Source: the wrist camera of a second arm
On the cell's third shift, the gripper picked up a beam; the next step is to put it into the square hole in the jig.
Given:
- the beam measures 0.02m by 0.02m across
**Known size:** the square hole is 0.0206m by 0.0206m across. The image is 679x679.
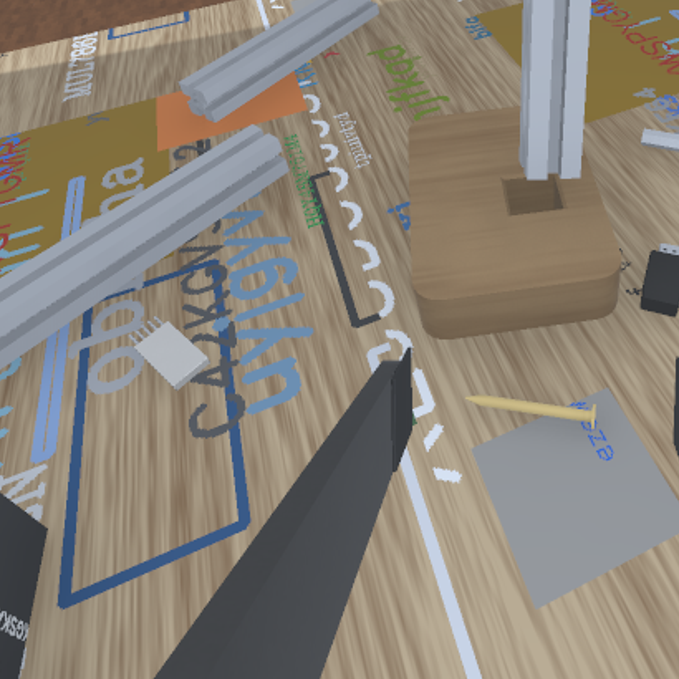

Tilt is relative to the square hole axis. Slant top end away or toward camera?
toward
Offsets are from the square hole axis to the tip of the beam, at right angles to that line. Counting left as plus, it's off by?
-6.3 mm
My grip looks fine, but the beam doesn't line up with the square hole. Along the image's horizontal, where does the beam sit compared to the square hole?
To the right of it.
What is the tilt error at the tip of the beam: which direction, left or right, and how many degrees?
Left, 3°
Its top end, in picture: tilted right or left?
right
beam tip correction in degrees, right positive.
3
